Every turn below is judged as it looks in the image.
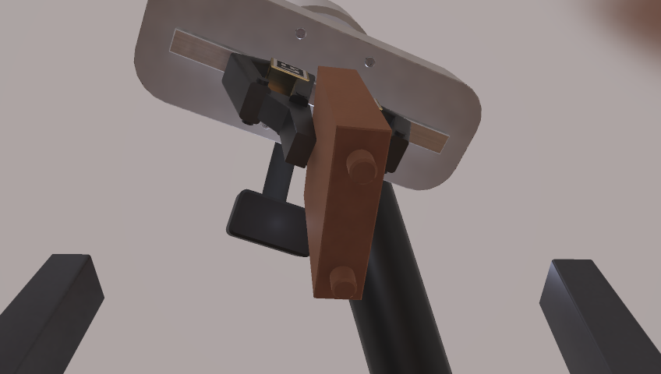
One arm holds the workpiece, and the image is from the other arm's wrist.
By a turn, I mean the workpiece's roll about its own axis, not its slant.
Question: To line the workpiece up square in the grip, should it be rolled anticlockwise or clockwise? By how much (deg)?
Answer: clockwise, 16°
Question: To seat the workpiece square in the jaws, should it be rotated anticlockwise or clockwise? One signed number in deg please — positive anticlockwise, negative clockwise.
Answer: -16
